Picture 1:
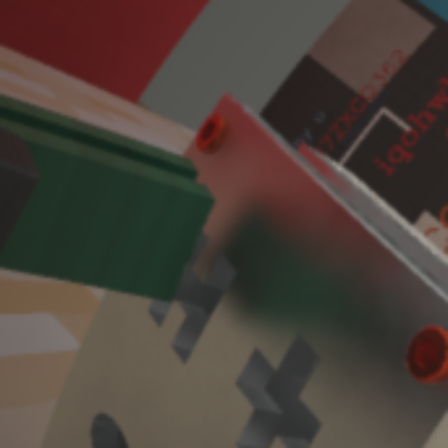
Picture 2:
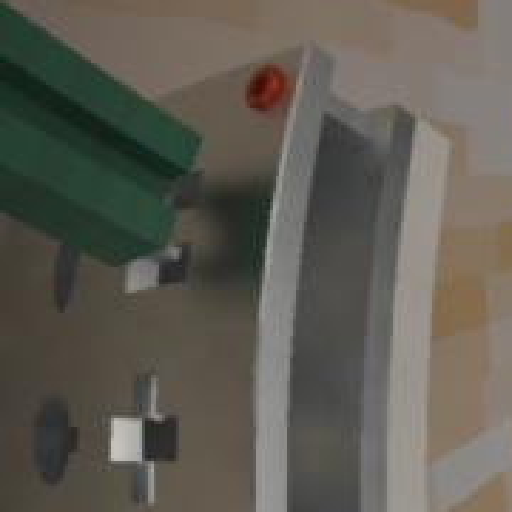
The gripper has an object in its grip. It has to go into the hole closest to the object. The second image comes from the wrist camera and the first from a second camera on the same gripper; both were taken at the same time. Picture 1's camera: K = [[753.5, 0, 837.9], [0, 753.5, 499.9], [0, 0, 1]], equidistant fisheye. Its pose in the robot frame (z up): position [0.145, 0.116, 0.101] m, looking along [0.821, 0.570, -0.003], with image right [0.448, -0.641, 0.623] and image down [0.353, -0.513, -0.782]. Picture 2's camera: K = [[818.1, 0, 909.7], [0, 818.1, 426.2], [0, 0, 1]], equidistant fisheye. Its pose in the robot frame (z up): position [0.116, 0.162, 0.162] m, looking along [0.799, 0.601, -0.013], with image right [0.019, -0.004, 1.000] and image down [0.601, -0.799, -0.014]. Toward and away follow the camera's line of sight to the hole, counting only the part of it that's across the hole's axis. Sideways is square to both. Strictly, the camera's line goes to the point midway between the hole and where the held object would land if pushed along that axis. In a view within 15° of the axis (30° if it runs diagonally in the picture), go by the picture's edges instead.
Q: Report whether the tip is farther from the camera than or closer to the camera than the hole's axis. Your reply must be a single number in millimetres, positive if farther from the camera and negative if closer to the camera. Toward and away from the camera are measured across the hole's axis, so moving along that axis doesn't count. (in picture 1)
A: -2
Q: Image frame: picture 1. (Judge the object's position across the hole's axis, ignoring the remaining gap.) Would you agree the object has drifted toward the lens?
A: Yes
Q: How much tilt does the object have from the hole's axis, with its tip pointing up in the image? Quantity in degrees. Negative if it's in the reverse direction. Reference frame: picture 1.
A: 5
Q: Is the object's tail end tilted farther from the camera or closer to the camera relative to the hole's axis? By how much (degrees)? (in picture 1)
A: Farther, 12°
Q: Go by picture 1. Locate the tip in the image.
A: (181, 228)
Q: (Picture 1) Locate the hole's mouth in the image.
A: (189, 291)
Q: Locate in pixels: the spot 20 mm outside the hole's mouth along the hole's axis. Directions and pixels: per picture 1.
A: (76, 254)
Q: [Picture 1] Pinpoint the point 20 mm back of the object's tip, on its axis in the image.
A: (48, 191)
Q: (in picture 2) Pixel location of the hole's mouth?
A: (162, 231)
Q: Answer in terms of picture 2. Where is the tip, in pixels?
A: (159, 204)
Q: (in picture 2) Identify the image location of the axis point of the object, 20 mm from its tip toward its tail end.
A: (29, 130)
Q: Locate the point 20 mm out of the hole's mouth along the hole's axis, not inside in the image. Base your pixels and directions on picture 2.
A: (43, 190)
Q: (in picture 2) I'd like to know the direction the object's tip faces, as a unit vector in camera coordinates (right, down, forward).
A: [0.16, 0.23, 0.96]
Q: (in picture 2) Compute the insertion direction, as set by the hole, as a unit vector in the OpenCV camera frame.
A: [0.01, 0.06, 1.00]
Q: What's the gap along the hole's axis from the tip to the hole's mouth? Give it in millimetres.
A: 6 mm
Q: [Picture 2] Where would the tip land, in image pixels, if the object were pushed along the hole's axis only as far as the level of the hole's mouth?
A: (195, 218)
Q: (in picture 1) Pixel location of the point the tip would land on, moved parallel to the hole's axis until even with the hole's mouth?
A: (214, 242)
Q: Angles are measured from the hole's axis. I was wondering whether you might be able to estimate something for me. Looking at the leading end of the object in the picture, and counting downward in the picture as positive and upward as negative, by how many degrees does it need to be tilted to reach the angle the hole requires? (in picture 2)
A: -7°
